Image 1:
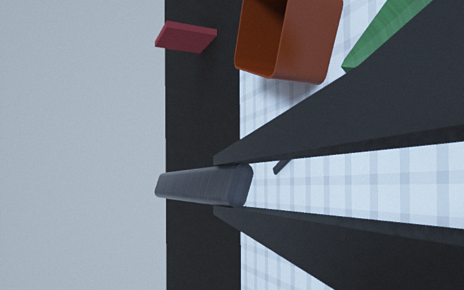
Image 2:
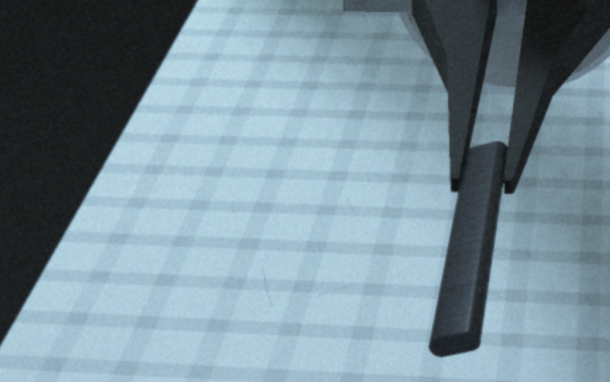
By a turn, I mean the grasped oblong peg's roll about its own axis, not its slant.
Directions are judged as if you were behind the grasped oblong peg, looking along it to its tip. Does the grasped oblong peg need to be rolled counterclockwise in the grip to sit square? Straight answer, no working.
Yes
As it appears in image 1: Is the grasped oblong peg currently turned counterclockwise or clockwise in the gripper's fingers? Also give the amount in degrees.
Clockwise, 18 deg
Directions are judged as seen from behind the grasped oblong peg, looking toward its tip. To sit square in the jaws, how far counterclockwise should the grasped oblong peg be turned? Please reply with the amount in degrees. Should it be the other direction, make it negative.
18
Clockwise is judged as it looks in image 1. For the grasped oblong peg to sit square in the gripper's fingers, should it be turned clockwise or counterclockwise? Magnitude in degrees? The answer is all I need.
Counterclockwise, 18 deg
